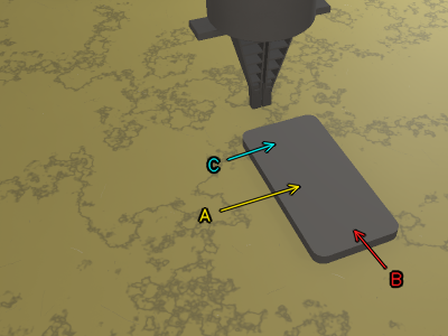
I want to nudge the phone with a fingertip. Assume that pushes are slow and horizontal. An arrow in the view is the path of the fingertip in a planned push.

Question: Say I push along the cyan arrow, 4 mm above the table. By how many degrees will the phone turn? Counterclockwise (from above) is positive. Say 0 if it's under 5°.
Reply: -18
